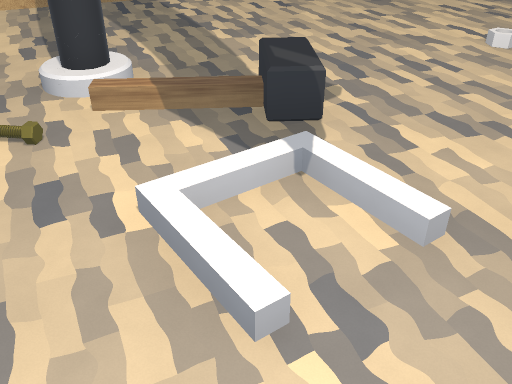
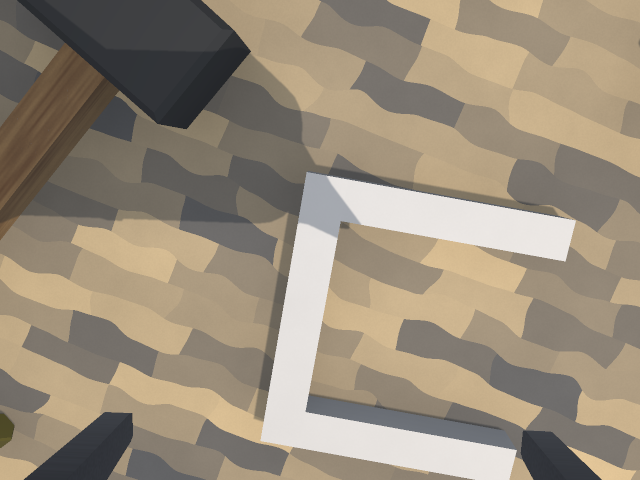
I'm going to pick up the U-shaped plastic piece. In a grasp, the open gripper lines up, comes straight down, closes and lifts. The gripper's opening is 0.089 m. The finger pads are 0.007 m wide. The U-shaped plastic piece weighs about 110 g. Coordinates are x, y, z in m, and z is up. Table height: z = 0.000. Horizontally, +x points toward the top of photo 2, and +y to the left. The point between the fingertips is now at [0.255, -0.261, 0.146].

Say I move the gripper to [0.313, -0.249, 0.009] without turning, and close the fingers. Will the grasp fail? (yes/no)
yes
